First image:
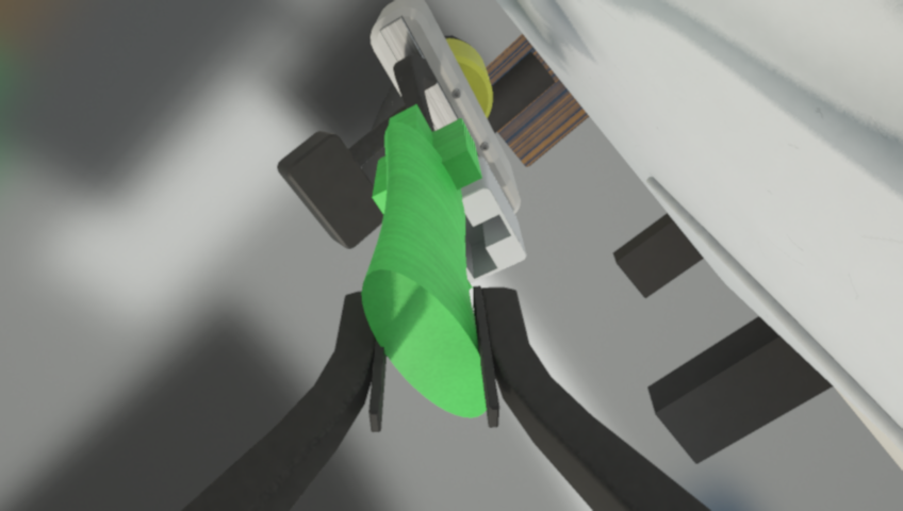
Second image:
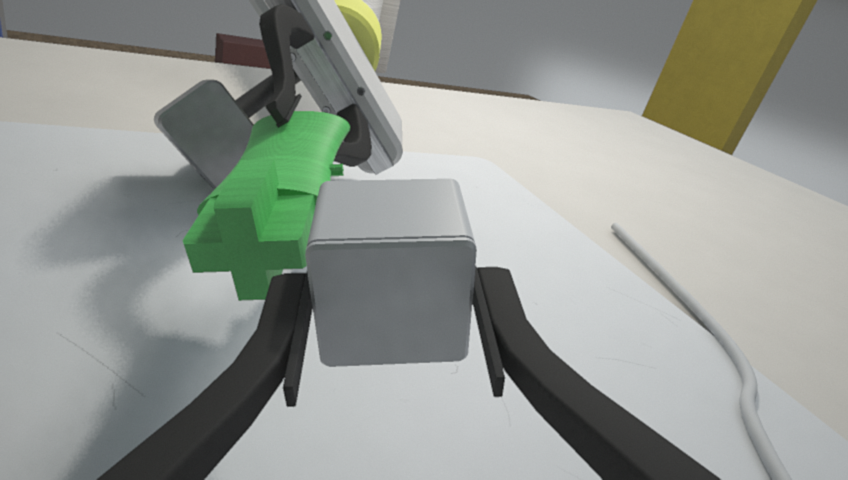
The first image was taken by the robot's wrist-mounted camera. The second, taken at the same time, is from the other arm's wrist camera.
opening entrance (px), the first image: (467, 243)
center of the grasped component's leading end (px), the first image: (426, 150)
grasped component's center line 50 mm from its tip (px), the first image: (428, 226)
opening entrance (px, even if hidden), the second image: (391, 238)
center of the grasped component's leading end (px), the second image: (244, 256)
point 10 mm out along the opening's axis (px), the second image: (390, 218)
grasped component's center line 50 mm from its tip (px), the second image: (280, 174)
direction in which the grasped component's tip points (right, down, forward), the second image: [0.05, 0.54, -0.84]
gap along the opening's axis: 0.5 mm
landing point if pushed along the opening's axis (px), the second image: (243, 258)
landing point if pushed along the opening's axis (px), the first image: (426, 149)
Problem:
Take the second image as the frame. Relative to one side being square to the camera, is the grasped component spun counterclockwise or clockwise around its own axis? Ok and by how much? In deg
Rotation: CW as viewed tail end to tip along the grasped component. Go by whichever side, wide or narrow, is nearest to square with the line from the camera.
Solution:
clockwise, 30°
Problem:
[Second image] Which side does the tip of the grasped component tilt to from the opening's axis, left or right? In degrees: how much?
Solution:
left, 1°
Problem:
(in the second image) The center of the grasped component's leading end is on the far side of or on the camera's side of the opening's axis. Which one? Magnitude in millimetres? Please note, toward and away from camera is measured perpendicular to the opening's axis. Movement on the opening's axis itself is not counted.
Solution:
far side, 14.3 mm
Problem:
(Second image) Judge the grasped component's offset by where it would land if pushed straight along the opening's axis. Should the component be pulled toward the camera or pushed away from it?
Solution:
pulled
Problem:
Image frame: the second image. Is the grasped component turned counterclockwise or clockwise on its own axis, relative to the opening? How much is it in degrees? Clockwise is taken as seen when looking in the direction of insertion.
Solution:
clockwise, 2°
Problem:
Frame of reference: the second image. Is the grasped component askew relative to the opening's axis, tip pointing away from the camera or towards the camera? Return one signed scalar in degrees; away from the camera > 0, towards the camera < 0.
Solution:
-1
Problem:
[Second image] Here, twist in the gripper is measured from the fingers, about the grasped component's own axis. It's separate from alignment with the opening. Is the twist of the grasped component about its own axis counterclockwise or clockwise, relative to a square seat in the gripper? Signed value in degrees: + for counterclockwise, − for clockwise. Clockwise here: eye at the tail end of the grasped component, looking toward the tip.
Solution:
27
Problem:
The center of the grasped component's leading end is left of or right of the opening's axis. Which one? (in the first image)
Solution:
left
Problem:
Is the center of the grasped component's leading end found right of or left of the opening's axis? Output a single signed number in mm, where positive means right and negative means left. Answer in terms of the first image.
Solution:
-12.9
